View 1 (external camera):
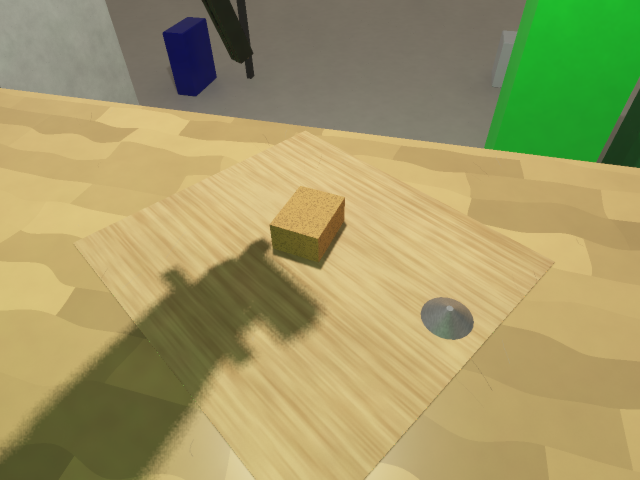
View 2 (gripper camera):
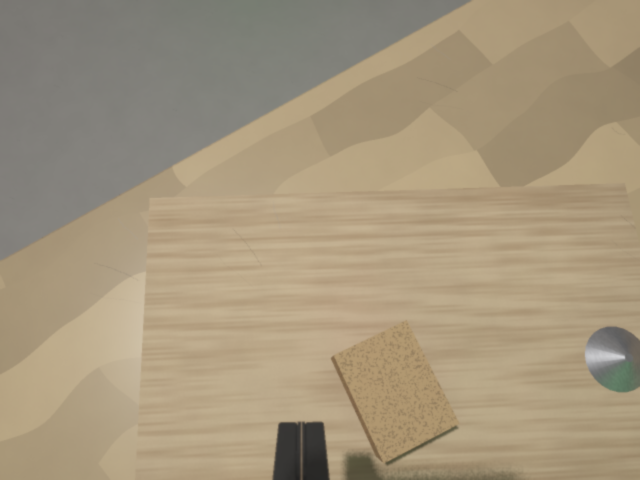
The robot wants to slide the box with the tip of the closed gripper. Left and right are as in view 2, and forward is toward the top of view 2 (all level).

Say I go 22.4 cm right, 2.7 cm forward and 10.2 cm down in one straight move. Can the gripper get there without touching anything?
Yes.
